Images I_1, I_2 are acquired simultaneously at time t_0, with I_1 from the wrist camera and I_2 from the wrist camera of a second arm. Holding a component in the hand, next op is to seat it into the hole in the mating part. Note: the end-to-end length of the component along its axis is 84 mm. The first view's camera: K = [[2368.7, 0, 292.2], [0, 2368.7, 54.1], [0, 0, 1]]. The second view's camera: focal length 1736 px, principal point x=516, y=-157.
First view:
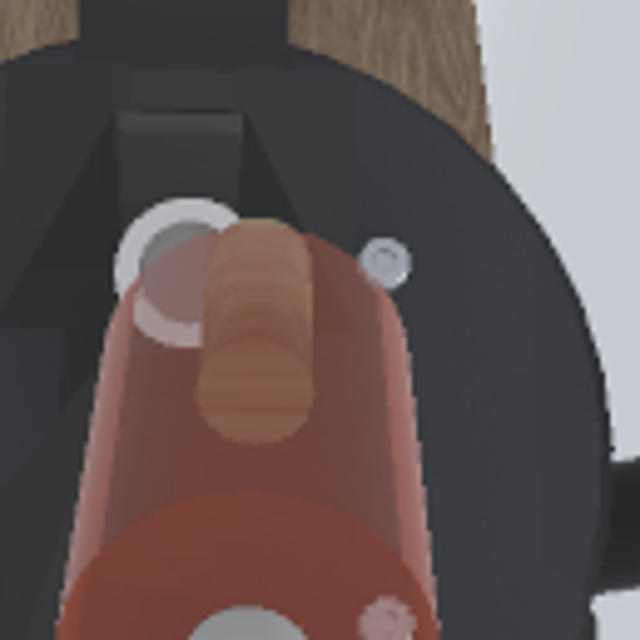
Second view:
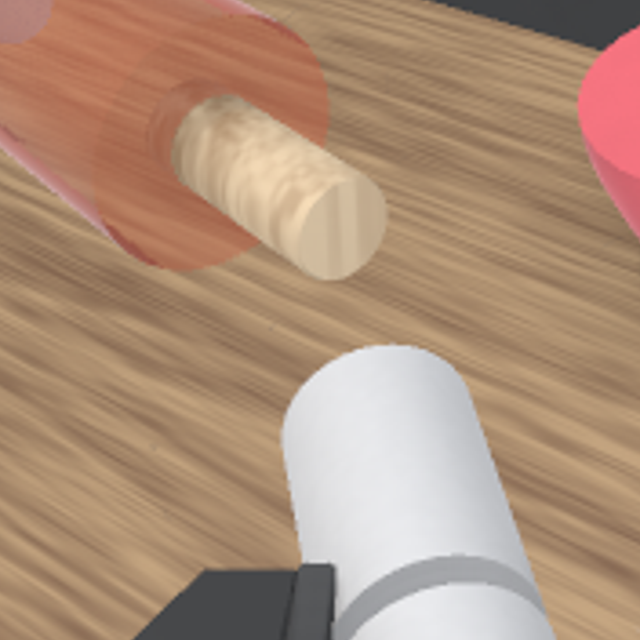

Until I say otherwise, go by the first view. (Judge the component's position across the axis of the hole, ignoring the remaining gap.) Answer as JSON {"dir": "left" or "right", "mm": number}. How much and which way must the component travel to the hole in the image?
{"dir": "left", "mm": 4}
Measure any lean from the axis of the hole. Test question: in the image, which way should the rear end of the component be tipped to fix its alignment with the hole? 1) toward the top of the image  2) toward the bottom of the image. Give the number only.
1
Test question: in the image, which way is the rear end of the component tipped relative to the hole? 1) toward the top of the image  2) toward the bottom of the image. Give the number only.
2
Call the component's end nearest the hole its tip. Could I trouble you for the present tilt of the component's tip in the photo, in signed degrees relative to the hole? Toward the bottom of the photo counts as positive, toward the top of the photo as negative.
-26°
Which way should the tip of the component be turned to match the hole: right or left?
Left
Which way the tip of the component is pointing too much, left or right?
It points too much to the right.
